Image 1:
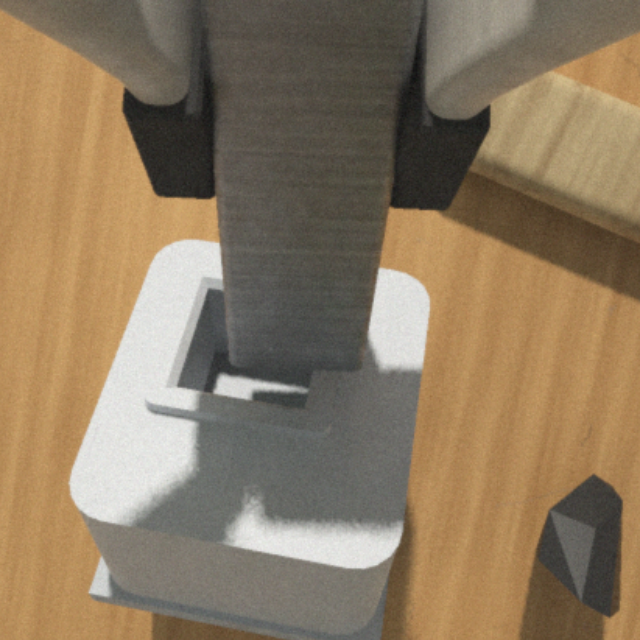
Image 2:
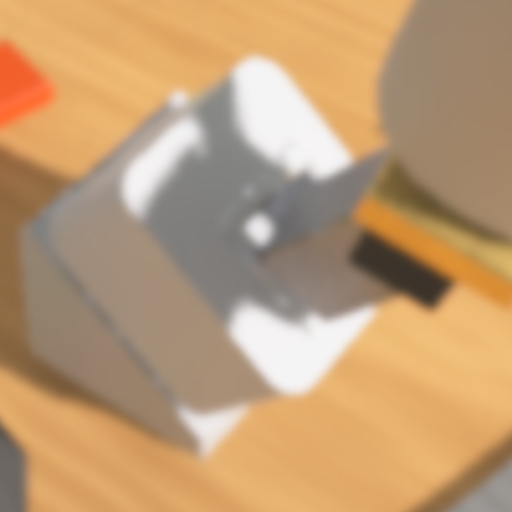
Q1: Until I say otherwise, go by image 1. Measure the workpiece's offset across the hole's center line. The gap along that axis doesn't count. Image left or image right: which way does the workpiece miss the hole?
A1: Image right
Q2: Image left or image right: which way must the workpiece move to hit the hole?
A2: Image left
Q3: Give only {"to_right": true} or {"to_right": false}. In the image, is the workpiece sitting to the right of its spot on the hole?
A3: {"to_right": true}
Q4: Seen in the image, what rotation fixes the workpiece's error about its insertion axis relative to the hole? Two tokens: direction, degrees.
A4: clockwise 9
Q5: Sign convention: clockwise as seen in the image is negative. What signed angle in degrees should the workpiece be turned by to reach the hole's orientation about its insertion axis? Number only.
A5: -9
